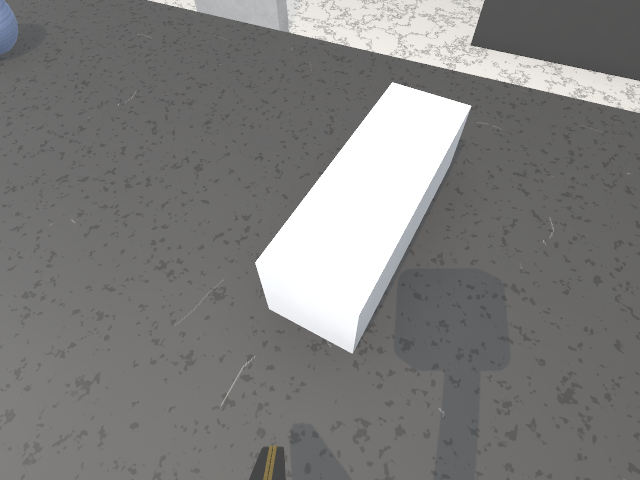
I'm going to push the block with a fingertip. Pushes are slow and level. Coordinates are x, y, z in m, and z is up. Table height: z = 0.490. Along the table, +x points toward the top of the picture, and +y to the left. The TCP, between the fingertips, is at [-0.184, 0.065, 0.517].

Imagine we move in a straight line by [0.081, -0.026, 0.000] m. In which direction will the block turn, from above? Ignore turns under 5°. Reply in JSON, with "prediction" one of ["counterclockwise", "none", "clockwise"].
{"prediction": "none"}

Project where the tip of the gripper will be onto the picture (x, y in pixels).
[340, 259]
